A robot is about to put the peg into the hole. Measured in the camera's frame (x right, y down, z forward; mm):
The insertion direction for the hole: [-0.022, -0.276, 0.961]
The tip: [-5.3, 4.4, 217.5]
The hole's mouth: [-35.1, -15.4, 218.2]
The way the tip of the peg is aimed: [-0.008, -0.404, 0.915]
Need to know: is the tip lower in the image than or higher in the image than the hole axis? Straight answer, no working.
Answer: Lower
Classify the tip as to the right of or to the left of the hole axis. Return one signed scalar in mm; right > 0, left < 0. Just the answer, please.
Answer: 29.7
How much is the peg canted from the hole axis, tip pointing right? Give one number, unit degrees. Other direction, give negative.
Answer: 1
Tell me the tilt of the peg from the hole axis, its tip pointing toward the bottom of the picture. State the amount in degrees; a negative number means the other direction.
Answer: -8
